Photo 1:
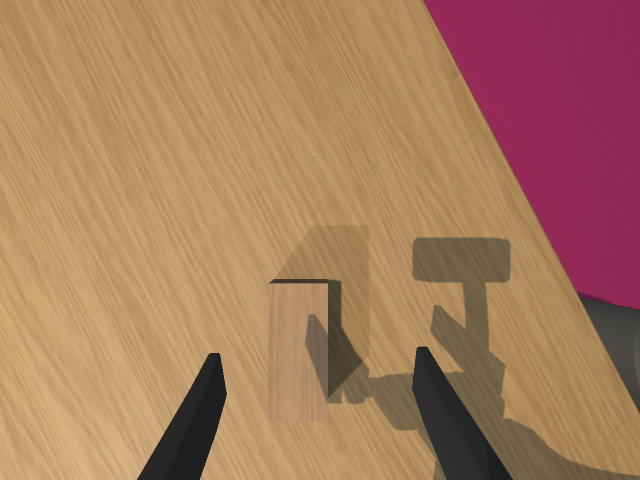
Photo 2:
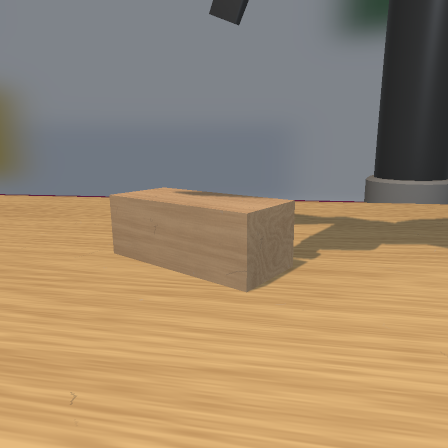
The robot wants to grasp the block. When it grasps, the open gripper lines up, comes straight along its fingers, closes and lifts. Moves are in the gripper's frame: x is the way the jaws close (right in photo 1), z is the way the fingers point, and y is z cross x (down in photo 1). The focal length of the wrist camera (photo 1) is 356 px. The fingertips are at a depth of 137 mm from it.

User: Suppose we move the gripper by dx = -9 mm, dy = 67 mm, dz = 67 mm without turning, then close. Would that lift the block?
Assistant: No

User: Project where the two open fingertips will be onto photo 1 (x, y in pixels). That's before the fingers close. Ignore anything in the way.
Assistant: (246, 376) and (362, 372)

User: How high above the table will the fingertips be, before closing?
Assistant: 41 mm

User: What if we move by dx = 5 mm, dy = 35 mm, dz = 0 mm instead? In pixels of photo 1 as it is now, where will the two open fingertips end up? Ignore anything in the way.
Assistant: (246, 437) and (418, 431)

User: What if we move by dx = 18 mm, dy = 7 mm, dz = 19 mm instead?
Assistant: (277, 353) and (441, 348)

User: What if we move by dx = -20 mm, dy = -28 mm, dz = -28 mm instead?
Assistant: (118, 376) and (379, 368)

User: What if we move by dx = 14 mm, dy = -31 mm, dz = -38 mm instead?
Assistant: (228, 392) and (517, 382)
